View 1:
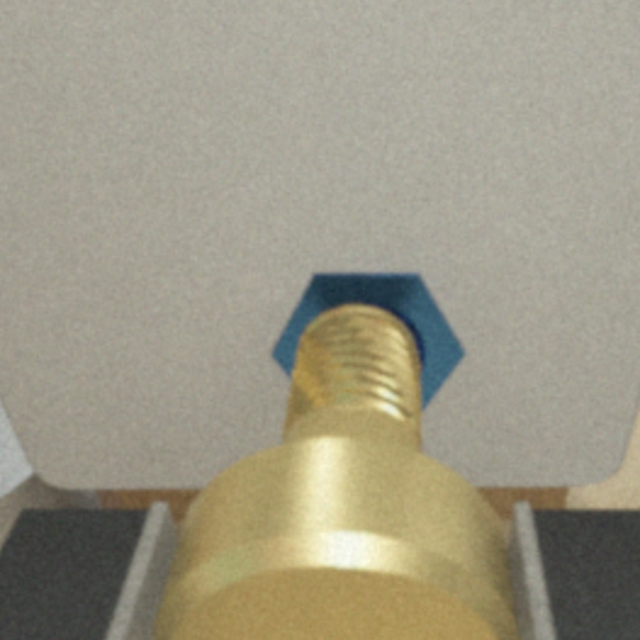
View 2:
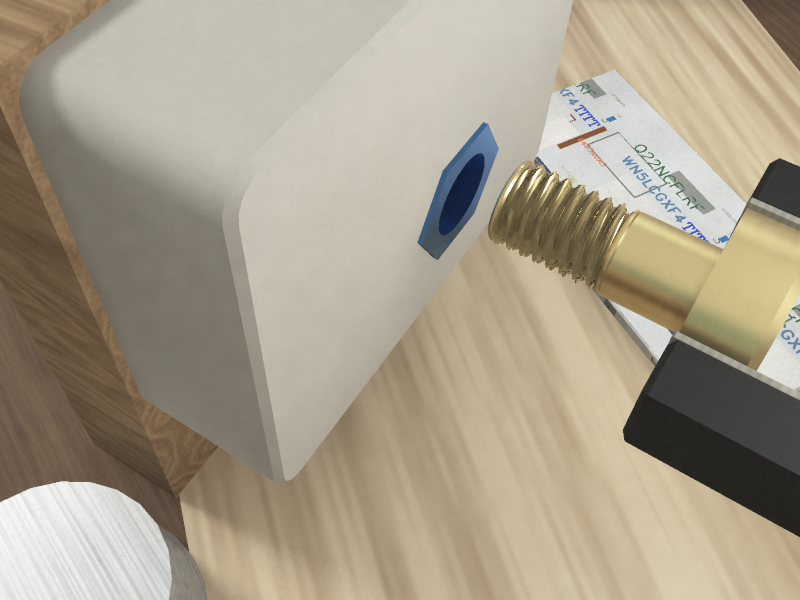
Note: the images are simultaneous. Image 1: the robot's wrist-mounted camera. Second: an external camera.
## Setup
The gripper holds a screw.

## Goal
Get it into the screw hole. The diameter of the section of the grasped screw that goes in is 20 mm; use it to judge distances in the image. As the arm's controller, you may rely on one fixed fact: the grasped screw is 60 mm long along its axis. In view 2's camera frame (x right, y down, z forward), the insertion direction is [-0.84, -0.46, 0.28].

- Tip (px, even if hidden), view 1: (358, 358)
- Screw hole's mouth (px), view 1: (368, 355)
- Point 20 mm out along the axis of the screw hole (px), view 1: (366, 424)
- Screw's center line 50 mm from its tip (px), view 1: (342, 597)
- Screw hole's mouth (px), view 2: (462, 194)
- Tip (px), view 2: (508, 199)
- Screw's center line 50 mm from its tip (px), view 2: (725, 304)
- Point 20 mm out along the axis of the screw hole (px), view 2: (539, 232)
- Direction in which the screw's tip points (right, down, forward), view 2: [-0.84, -0.45, 0.30]
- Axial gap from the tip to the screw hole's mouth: 11.9 mm
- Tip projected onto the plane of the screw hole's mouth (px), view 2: (462, 177)
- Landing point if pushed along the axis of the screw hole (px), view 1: (359, 319)

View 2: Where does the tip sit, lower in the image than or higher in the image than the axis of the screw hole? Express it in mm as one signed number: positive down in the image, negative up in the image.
-3.5

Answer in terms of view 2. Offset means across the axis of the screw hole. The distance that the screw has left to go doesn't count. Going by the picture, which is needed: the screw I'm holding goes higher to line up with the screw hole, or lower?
lower

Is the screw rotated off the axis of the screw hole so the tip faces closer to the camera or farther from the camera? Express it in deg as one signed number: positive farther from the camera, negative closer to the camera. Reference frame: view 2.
1.0

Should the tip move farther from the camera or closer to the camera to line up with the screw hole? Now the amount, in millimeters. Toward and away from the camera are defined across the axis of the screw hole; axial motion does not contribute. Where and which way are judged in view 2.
Farther, 6.3 mm

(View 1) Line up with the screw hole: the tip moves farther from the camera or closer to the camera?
Farther

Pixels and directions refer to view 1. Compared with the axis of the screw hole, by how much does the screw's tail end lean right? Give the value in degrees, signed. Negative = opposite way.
-0.5
